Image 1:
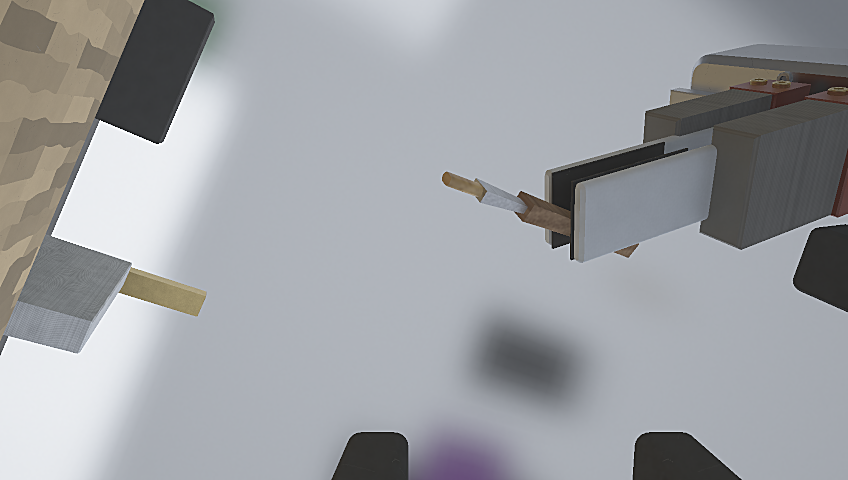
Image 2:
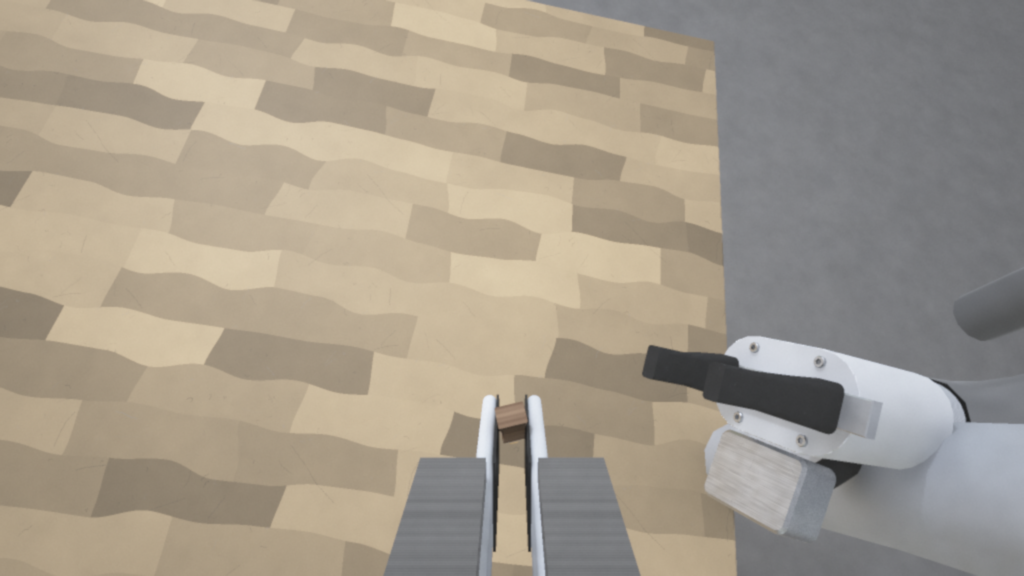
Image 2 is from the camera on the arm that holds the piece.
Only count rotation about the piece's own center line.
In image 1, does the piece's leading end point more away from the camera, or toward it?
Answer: Toward

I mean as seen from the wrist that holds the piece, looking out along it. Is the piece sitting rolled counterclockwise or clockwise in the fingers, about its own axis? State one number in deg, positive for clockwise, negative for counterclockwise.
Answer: -13
